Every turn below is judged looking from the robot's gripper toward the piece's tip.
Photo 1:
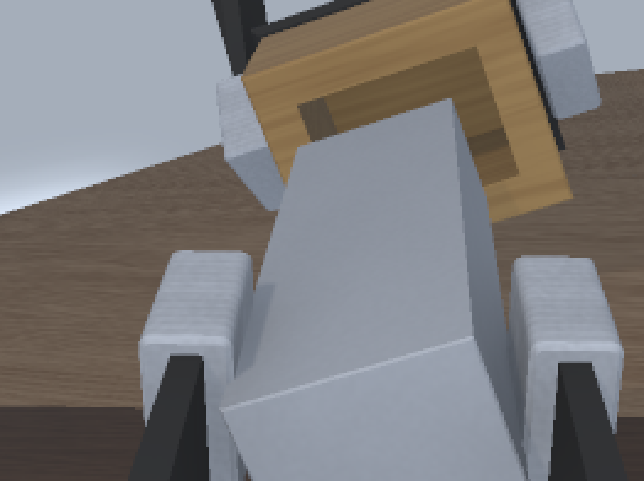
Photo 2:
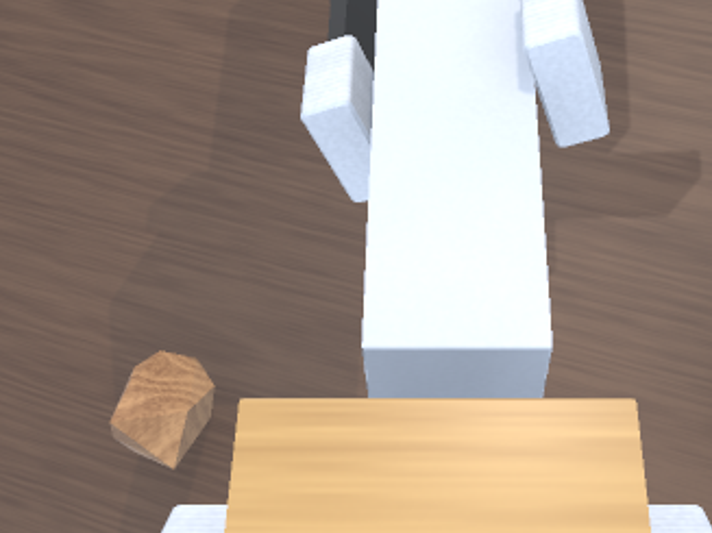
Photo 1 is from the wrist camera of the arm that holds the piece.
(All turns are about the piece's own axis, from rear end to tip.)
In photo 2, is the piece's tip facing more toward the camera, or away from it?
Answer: toward

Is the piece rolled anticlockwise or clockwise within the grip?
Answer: anticlockwise
